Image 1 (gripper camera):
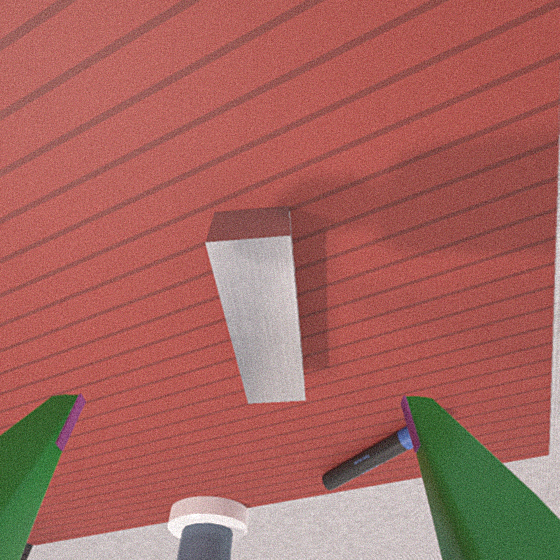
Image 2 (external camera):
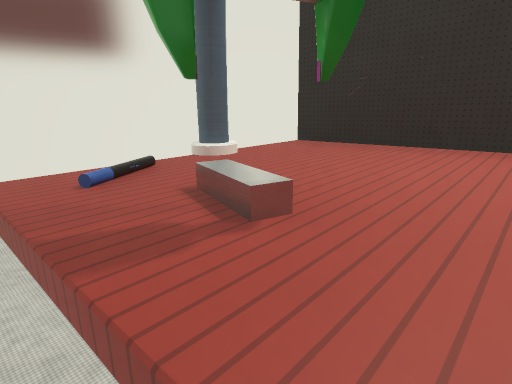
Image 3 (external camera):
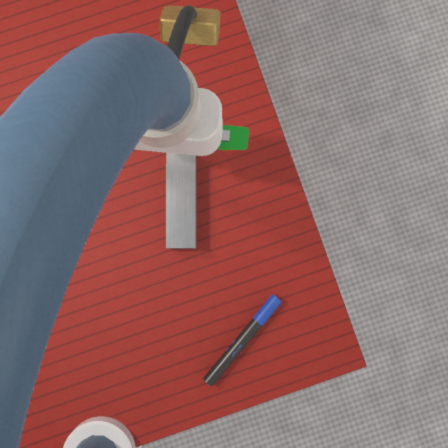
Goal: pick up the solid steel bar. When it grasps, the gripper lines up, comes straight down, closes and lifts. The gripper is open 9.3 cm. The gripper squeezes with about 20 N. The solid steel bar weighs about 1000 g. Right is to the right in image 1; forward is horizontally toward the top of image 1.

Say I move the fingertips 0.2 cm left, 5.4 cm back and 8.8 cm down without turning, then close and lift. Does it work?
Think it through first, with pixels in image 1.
Open fingertips: [176, 316] and [338, 317]
Their height above the table: 1.2 cm
Way in: clear.
The fingers overlap it by 1.5 cm from their tips.
Width at the pads: 3.7 cm
Once gripped, the pads press on it about 5° from head-on.
Weight: about 1000 g
Center of mass: [265, 318], 0.1 cm horizontally from the middle of where it's gripped
The pads can hold that.
Answer: Yes

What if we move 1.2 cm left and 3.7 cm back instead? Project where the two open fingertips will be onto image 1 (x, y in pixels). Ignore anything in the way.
[84, 457] and [345, 458]
